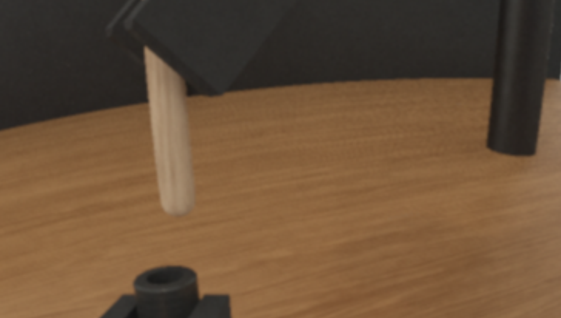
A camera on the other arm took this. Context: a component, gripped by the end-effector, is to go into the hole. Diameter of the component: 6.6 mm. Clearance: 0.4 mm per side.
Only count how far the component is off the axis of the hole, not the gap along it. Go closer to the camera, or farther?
Closer.
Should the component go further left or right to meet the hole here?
left
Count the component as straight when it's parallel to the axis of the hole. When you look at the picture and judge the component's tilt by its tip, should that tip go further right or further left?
The tip should go further left.
